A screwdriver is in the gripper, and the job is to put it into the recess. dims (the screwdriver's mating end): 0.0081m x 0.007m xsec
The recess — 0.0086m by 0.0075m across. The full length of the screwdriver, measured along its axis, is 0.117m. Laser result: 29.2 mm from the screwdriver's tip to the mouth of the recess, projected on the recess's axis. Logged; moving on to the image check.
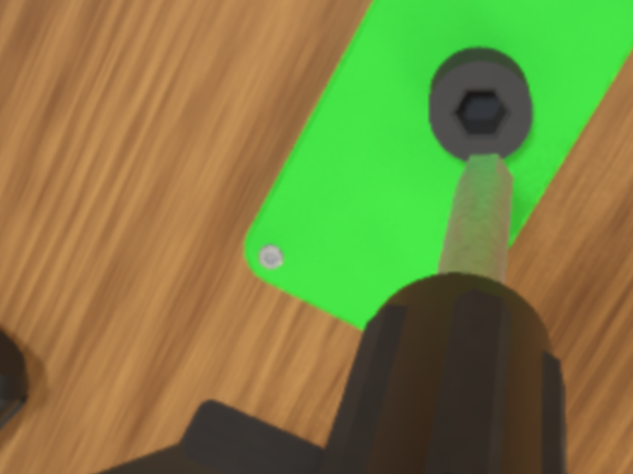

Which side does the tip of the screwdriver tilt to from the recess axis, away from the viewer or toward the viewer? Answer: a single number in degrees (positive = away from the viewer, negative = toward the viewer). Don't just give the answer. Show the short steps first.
Tip at (486, 177)
50 mm back along its center line: (467, 298)
If it were straight, that would be at (497, 314)
The difference has a component of 18.6 px toward the viewer
At about 8.05 px/mm, that's 18.6 / 8.05 = 2.3 mm
Its rear end leans asin(2.3 / 50) = 3° that way, so its tip points away from the viewer
Answer: +3
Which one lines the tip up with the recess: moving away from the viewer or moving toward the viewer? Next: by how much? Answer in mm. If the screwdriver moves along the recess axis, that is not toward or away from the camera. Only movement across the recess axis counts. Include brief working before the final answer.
Tip at (486, 177), recess at (480, 113)
Gap along the axis ≈ 29.2 mm
Pushed straight in, it lands at (481, 122)
Its miss has a component of 8.6 px away from the viewer
Scale that way ≈ 5.89 px/mm
Offset = 8.6 / 5.89 = 1.5 mm
Answer: Toward, 1.5 mm
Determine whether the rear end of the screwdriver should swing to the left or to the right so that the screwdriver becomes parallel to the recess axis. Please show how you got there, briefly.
Tip at (486, 177)
50 mm back along its center line: (467, 298)
If it were straight, that would be at (497, 314)
The difference has a component of 28.1 px to the left
At about 8.78 px/mm, that's 28.1 / 8.78 = 3.2 mm
Its rear end leans asin(3.2 / 50) = 4° that way, so its tip points to the right
Answer: Right
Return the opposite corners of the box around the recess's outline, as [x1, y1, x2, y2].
[456, 91, 505, 135]
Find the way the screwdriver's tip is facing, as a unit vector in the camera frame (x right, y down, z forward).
[0.01, -0.37, 0.93]
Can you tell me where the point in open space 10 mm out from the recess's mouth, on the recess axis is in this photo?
(482, 130)
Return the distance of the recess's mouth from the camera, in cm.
23.5 cm
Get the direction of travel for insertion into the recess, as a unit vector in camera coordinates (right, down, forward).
[-0.06, -0.41, 0.91]
